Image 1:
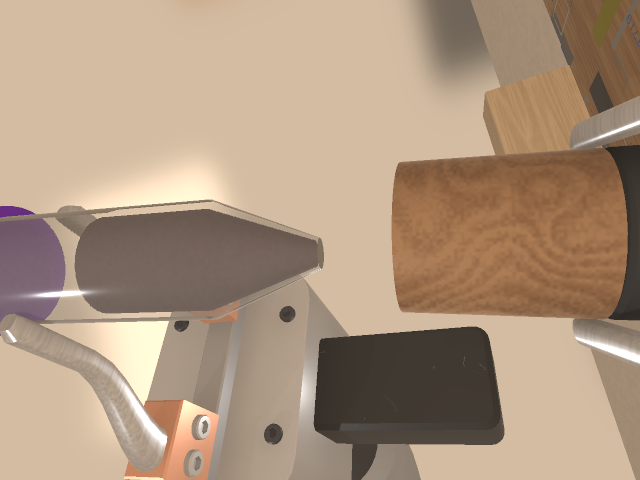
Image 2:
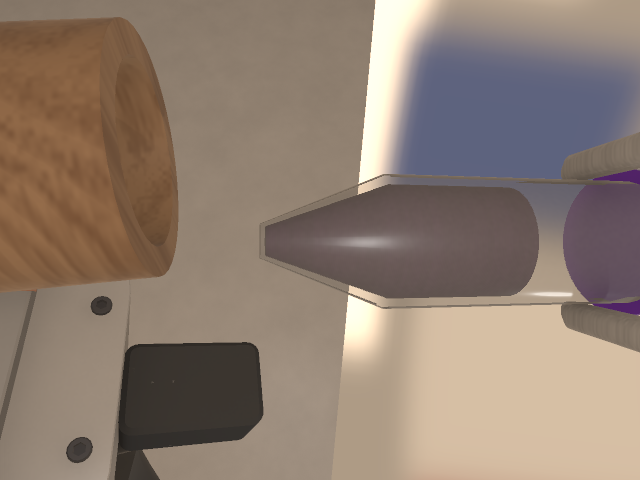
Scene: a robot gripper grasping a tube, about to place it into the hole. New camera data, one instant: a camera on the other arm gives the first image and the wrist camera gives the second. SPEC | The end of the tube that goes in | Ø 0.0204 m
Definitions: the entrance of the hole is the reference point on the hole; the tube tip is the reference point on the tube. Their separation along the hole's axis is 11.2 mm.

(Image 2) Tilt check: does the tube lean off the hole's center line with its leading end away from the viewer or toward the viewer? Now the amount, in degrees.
3.3° toward
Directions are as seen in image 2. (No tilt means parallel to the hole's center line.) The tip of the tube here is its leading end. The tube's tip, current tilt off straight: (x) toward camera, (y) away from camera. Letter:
x
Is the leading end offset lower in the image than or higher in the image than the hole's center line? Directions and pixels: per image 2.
lower
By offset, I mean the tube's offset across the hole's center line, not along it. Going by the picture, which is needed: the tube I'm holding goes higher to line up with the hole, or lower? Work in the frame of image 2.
higher
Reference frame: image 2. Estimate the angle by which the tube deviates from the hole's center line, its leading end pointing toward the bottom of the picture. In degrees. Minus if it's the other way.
-5.9
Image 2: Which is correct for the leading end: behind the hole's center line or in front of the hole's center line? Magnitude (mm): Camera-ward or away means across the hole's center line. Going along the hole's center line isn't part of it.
10.9 mm behind
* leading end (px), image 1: (320, 253)
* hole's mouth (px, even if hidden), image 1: (403, 237)
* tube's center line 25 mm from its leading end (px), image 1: (180, 261)
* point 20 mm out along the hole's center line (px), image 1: (304, 238)
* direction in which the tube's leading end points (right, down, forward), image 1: [0.98, -0.06, -0.21]
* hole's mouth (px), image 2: (149, 154)
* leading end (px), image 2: (259, 241)
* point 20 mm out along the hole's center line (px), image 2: (321, 142)
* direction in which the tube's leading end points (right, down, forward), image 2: [-0.98, 0.00, -0.17]
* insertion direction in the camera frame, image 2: [-0.99, 0.09, -0.11]
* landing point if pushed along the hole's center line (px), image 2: (180, 248)
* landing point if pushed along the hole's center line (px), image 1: (389, 252)
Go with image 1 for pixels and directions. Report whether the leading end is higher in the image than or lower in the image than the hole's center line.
lower
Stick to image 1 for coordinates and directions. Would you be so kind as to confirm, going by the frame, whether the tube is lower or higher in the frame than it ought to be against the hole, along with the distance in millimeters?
Lower, 2.6 mm
